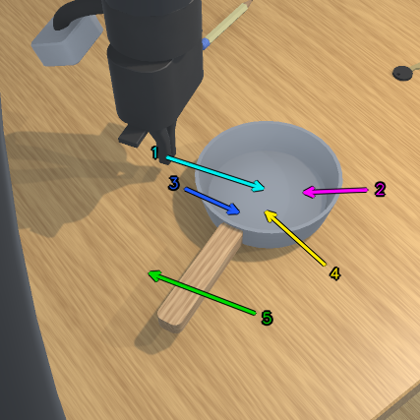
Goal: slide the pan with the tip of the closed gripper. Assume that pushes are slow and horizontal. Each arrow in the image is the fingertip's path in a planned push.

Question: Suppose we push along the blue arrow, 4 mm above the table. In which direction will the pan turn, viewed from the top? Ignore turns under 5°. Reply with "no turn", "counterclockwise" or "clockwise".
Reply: counterclockwise
